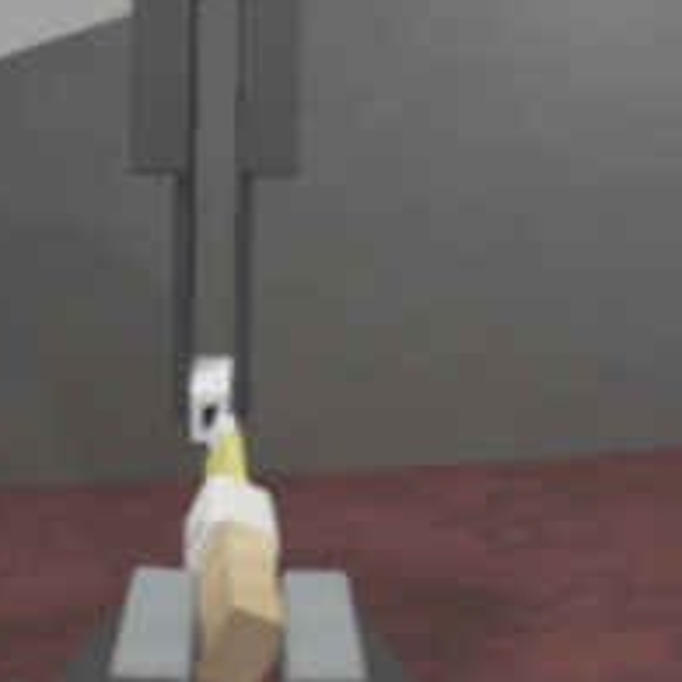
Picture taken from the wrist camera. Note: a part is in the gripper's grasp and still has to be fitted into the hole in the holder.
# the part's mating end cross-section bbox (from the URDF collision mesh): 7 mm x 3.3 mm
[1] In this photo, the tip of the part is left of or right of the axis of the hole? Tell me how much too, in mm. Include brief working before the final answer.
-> Tip at [220, 425], hole at [209, 417]
Gap along the axis ≈ 9.2 mm
Pushed straight in, it lands at [221, 411]
Its miss has a component of 11.3 px right
Scale that way ≈ 4.04 px/mm
Offset = 11.3 / 4.04 = 2.8 mm
Answer: 2.8 mm right
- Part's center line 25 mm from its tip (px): [224, 469]
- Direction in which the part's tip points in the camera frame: [-0.05, -0.33, 0.94]
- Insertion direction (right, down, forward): [0.02, -0.33, 0.94]
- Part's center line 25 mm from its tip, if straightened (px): [217, 469]
